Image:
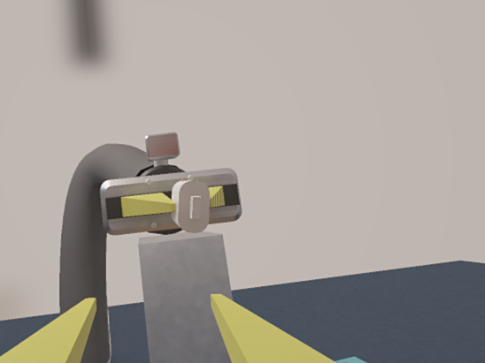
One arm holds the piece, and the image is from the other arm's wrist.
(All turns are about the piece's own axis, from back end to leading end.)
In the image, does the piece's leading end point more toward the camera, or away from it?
toward

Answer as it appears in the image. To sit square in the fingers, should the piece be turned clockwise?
no
